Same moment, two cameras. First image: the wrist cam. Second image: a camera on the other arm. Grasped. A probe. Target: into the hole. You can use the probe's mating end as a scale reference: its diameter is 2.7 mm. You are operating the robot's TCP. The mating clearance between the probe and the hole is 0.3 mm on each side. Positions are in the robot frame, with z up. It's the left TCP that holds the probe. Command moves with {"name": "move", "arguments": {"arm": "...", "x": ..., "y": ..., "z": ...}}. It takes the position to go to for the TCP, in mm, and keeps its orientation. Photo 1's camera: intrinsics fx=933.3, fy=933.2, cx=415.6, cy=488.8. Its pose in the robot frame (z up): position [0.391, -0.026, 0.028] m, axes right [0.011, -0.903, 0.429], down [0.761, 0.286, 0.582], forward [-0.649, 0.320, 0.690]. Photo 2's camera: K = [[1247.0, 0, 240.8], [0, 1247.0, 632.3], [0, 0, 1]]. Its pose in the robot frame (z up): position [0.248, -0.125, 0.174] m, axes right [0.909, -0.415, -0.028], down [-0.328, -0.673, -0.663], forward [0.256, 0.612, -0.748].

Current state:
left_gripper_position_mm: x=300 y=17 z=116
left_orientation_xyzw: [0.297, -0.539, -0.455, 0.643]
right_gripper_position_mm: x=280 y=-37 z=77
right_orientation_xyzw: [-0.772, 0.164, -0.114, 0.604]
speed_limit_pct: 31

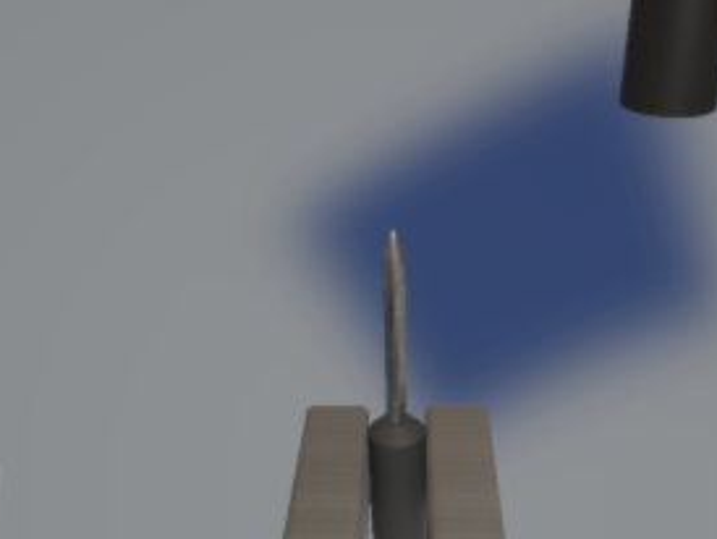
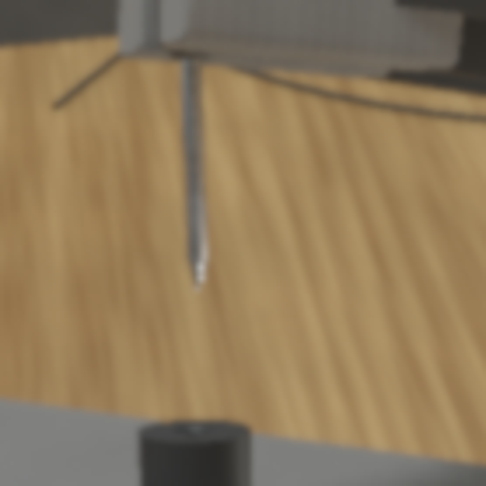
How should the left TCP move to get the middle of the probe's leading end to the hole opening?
{"name": "move", "arguments": {"arm": "left", "x": 286, "y": -16, "z": 123}}
